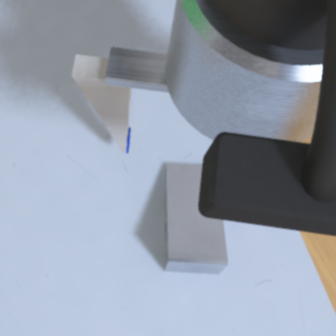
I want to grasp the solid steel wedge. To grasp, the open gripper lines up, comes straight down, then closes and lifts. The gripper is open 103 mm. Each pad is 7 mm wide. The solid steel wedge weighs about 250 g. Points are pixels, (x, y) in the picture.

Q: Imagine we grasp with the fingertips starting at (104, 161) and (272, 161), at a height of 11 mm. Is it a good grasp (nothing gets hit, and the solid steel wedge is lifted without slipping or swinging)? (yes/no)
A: no
